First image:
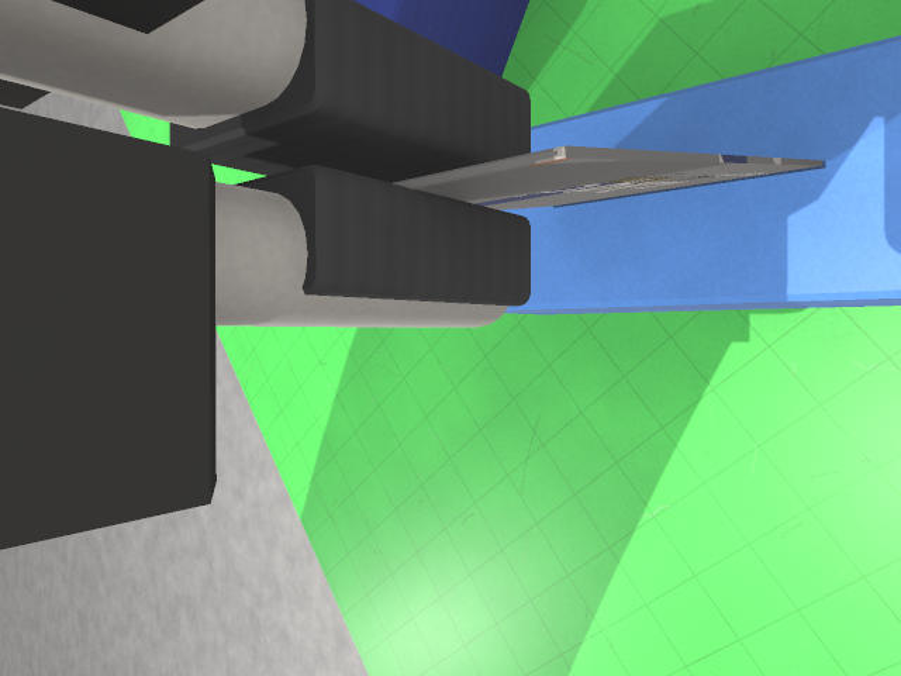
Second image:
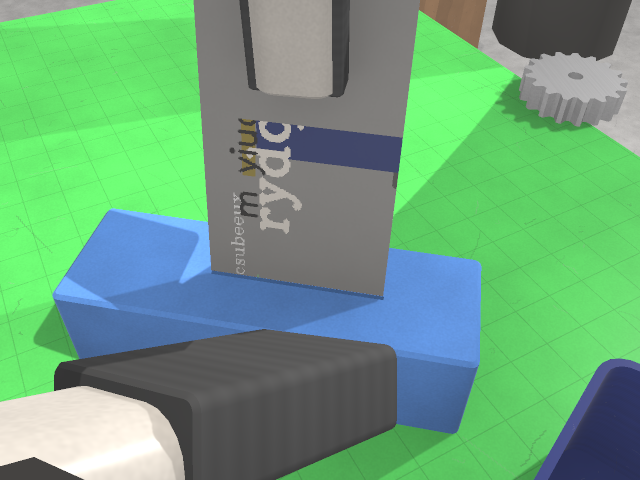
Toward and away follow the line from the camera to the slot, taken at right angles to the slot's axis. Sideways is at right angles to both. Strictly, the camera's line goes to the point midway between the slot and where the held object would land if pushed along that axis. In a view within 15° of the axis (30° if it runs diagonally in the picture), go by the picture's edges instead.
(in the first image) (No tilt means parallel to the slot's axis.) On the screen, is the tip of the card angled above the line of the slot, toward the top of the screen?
Yes
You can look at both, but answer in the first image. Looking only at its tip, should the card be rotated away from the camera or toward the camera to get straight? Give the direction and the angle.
Toward the camera, 5°
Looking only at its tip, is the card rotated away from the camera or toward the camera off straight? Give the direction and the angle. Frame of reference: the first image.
Away from the camera, 5°
